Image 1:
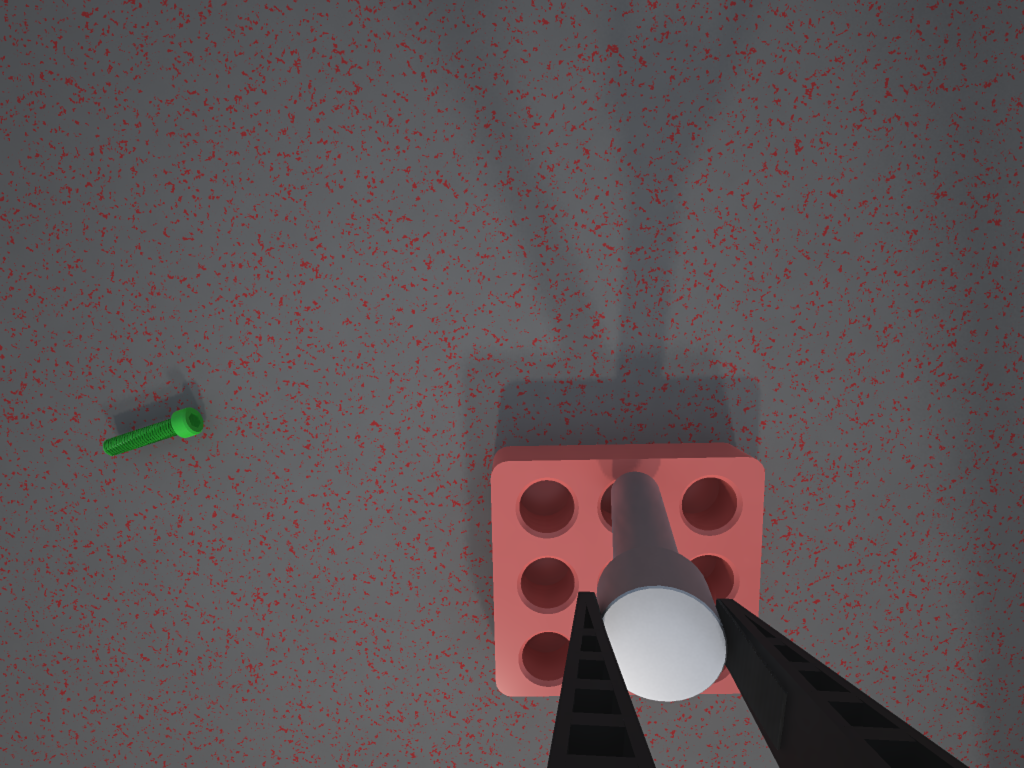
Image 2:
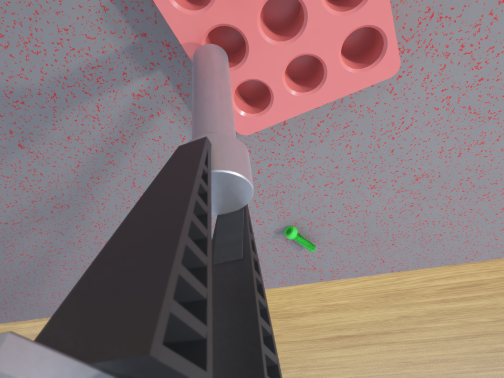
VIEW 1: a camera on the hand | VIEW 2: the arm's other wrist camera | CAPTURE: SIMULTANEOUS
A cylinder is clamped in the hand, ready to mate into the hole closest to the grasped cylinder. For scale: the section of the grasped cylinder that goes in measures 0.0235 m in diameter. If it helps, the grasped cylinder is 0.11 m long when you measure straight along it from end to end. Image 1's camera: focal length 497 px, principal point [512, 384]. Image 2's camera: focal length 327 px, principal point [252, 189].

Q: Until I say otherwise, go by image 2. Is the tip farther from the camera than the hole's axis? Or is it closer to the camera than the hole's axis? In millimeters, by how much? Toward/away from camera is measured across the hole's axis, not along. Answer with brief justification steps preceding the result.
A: Image 2: tip at [210, 60], hole at [225, 49]
Image 1: tip at [635, 494], hole at [628, 506]
Let g be the gap along the axis, d the offset away from image 2's camera, and s the offset to the right in image 2
s ≈ -8.1 mm
In image 2 it looks 8.9 mm out along the axis: 0.38 g + 0.92 d + 0.04 s = 8.9
In image 1 it looks -3.4 mm out along the axis: 0.41 g - 0.86 d + 0.29 s = -3.4
Solving: g = 9.9 mm, d = 5.9 mm
Answer: 5.9 mm farther

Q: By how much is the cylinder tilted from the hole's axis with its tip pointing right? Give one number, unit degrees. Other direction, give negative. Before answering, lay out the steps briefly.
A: Tip at [210, 60]
50 mm back along its center line: [212, 109]
If it were straight, that would be at [202, 99]
The difference has a component of 12.4 px right
At about 1.8 px/mm, that's 12.4 / 1.8 = 6.9 mm
Its tail end leans asin(6.9 / 50) = 8° that way, so its tip points left
Answer: -8

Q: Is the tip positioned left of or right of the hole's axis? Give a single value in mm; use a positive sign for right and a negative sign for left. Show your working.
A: Tip at [210, 60], hole at [225, 49]
Gap along the axis ≈ 9.8 mm
Pushed straight in, it lands at [211, 54]
Its miss has a component of 12.1 px left
Scale that way ≈ 1.5 px/mm
Offset = 12.1 / 1.5 = 8.1 mm
Answer: -8.1

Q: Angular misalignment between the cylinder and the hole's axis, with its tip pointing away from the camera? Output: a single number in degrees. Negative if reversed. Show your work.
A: If it were straight, the cylinder would be seen about 25° from end-on
It's seen about 32° from end-on
Its tail end leans 32 - 25 = 7° farther from the camera, so its tip points closer to the camera
Answer: -7

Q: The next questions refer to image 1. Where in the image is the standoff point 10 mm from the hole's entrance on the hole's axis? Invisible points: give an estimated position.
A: [633, 514]

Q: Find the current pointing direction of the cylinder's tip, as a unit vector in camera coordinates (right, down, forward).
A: [0.18, -0.16, 0.97]

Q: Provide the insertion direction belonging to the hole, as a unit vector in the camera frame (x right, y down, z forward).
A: [0.01, -0.13, 0.99]

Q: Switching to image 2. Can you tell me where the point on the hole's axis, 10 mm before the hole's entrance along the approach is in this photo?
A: [224, 55]

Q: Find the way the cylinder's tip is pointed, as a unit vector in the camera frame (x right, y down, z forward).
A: [-0.10, -0.80, 0.59]

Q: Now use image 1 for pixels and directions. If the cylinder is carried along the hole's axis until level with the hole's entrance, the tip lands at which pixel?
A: [630, 487]

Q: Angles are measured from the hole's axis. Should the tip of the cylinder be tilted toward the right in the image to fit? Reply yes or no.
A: no
